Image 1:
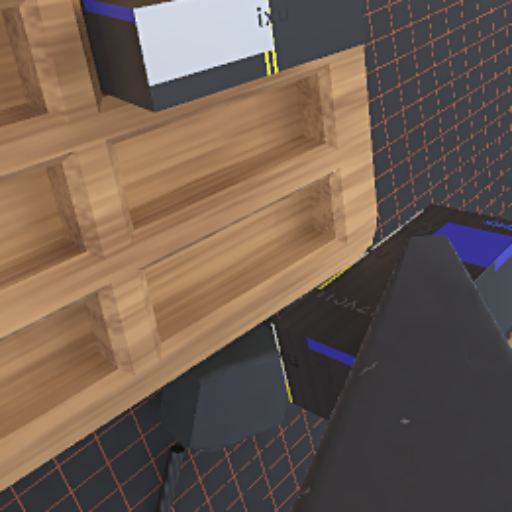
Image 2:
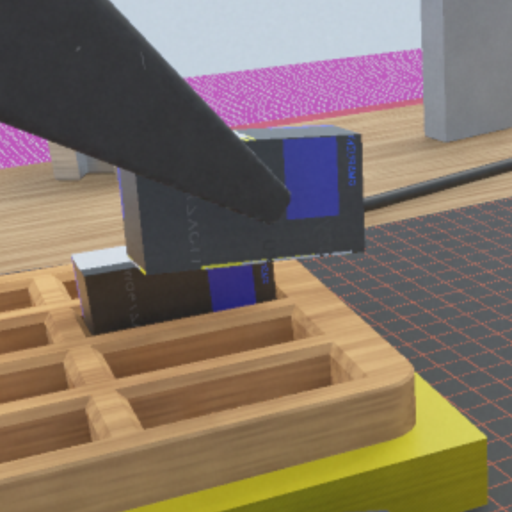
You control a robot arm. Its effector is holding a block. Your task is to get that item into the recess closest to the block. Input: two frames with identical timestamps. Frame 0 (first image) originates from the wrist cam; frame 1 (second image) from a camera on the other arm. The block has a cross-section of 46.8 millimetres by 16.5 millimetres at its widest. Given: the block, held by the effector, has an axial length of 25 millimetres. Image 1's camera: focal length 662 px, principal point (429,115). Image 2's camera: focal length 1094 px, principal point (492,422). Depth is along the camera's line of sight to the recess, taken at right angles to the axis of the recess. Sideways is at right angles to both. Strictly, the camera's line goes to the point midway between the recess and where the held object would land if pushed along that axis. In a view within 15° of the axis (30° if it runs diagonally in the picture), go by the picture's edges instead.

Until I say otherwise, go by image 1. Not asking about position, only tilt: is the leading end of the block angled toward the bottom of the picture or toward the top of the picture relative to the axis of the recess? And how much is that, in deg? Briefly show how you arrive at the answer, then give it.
Leading end at (368,291)
10 mm back along its center line: (408,304)
If it were straight, that would be at (405,310)
The difference has a component of 6.6 px toward the top of the picture
At about 5.45 px/mm, that's 6.6 / 5.45 = 1.2 mm
Its rear end leans asin(1.2 / 10) = 7° that way, so its leading end points toward the bottom of the picture
Answer: 7° down
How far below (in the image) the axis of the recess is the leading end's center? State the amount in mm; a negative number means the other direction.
-3.8
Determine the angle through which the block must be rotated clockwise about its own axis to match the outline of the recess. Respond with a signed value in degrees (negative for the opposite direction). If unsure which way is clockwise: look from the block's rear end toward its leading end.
+1
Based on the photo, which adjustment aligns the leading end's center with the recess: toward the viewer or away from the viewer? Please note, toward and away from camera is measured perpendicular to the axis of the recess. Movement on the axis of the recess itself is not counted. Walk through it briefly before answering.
Image 1: leading end at (368,291), recess at (258,255)
Image 2: leading end at (248,254), recess at (242,383)
Let g be the gap along the axis, d the offset away from image 1's camera, and s the offset downward in image 1
s ≈ -3.8 mm
In image 1 it looks 22.3 mm out along the axis: 0.7 g + 0.72 d + 0.01 s = 22.3
In image 2 it looks 26.9 mm out along the axis: 0.9 g - 0.25 d - 0.37 s = 26.9
Solving: g = 29.1 mm, d = 2.7 mm
Answer: Toward
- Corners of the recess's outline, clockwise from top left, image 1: (149,273), (334,178), (341,241), (166,347)
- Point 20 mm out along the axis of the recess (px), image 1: (319,288)
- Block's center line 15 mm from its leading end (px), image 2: (243,183)
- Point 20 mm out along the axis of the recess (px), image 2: (232,299)
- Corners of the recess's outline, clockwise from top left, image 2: (125,391), (328,346), (357,375), (144,425)
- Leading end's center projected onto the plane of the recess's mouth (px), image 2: (262,377)
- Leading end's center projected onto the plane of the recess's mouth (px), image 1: (275,244)
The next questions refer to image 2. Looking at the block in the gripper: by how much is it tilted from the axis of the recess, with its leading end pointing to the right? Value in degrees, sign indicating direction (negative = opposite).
-3
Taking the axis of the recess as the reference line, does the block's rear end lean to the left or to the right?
Right
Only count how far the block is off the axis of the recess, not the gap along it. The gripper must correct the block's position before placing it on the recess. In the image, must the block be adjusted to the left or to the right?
To the left
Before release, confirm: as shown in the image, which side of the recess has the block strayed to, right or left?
Right
